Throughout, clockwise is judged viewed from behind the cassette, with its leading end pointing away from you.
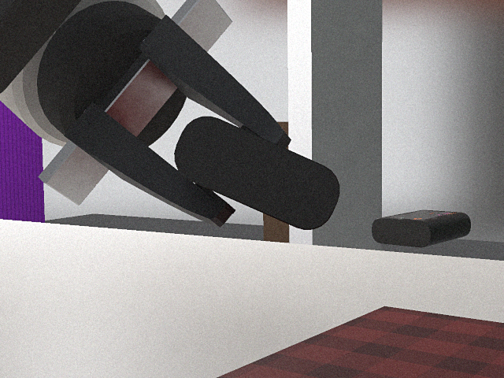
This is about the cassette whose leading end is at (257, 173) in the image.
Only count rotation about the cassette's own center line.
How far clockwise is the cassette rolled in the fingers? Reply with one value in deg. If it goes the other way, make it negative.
+16
